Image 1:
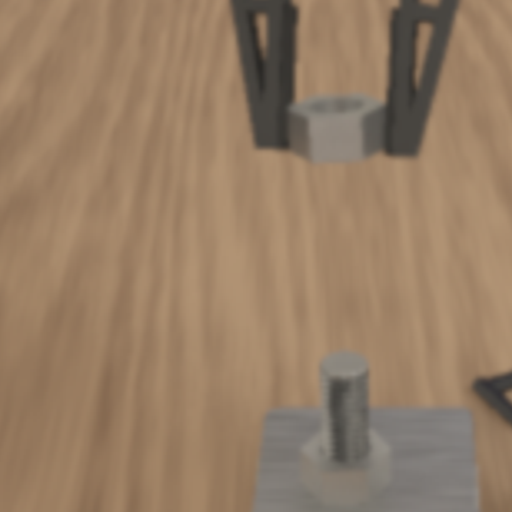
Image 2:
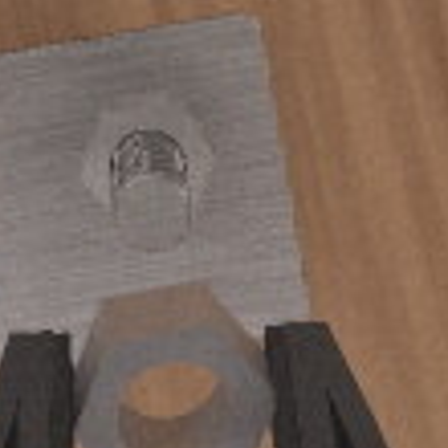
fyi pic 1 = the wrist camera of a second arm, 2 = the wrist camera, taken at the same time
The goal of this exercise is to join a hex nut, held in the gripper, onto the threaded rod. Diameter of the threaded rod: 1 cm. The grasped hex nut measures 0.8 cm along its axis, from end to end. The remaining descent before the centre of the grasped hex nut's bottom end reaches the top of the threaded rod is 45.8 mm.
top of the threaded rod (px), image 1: (344, 362)
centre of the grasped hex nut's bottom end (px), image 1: (339, 150)
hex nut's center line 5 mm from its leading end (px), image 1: (337, 124)
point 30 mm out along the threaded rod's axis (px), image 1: (341, 227)
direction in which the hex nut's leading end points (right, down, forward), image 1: [0.03, 0.93, 0.38]
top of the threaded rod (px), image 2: (152, 214)
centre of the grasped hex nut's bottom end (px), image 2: (165, 366)
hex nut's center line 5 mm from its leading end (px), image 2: (171, 395)
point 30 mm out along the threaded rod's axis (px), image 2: (160, 305)
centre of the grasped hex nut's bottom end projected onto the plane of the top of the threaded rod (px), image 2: (152, 213)
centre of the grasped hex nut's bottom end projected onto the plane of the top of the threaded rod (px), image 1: (343, 363)
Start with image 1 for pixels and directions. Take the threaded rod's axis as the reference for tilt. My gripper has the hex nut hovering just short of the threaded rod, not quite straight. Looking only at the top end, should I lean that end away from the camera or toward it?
Toward the camera.
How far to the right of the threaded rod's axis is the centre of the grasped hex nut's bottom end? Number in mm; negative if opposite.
0.0
